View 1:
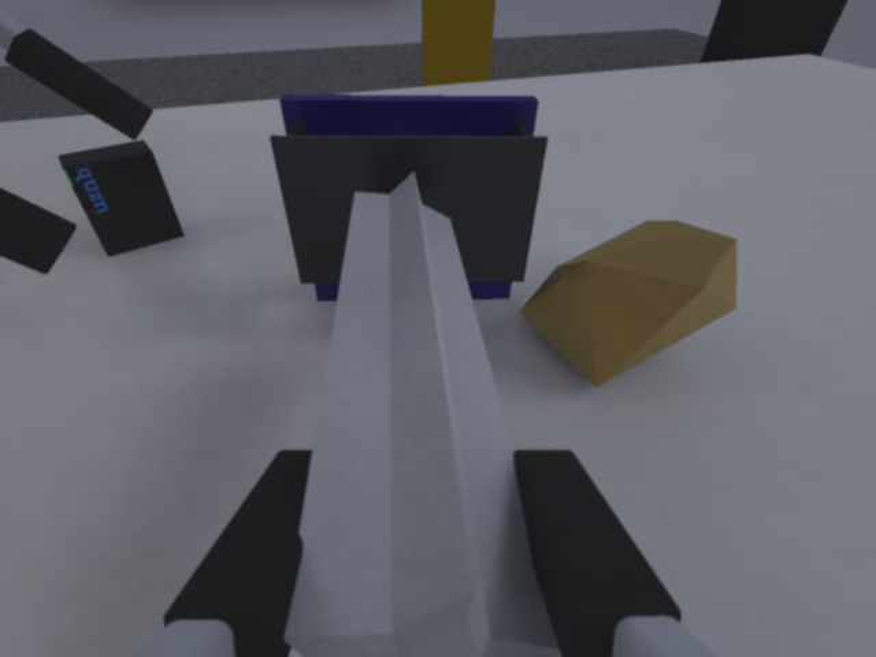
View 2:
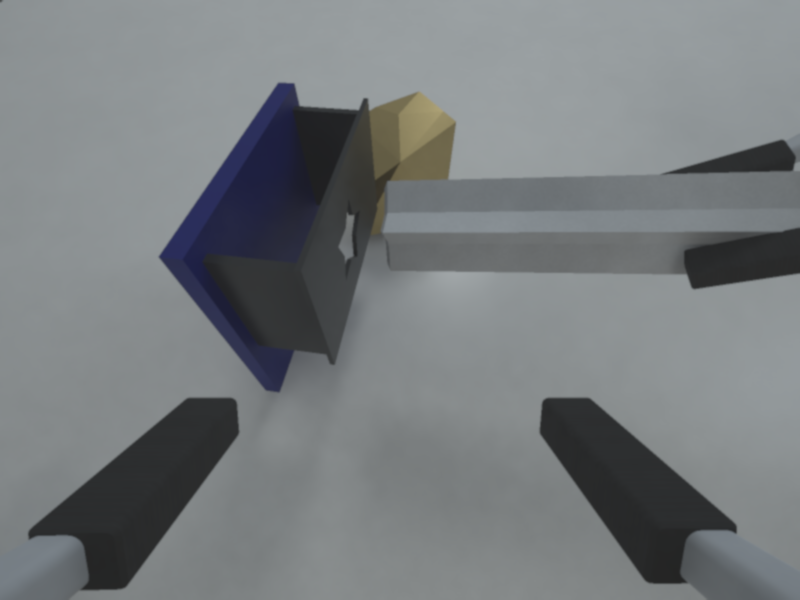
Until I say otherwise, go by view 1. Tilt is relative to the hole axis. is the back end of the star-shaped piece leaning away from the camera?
no

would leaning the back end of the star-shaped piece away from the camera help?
yes

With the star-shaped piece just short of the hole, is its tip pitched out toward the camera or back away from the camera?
Back away from the camera

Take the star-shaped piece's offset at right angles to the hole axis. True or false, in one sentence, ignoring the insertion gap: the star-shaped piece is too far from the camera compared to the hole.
False, it is not too far from the camera.

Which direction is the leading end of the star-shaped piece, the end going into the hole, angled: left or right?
left

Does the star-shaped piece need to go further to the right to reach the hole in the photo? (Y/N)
Y

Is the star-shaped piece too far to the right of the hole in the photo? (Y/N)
N
